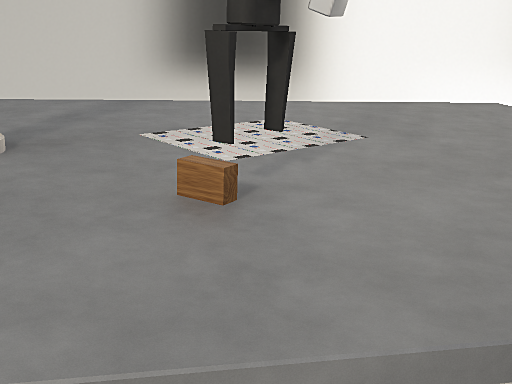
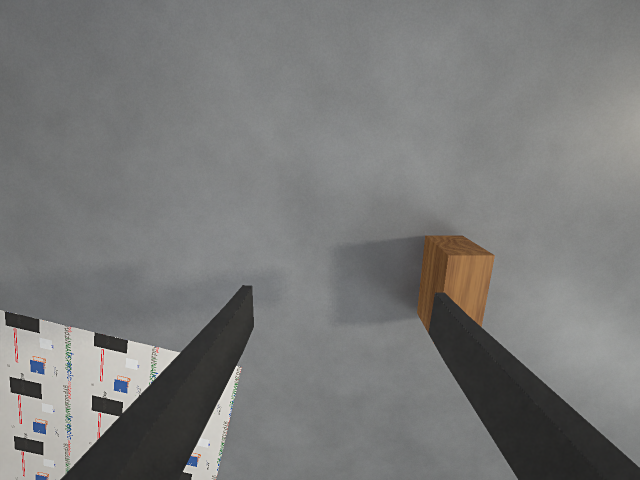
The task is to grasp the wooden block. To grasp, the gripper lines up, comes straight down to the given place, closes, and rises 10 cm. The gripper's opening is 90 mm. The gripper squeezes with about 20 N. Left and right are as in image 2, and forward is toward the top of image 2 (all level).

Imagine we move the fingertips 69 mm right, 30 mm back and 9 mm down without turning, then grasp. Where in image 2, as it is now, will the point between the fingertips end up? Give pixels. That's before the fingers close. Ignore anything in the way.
(463, 350)

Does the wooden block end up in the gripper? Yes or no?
No
